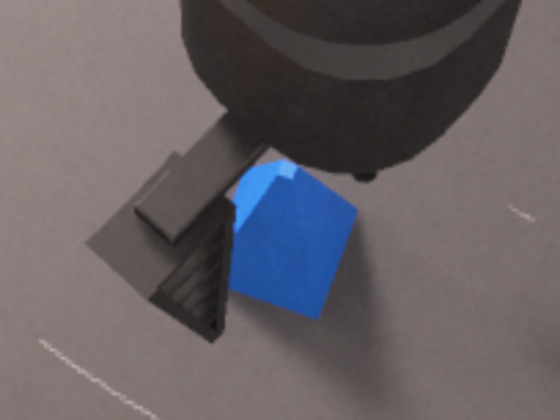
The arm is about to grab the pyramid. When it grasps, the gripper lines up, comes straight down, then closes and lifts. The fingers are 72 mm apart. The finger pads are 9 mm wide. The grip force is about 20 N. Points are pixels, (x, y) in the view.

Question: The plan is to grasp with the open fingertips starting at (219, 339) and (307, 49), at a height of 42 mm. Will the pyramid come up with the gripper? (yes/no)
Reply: yes
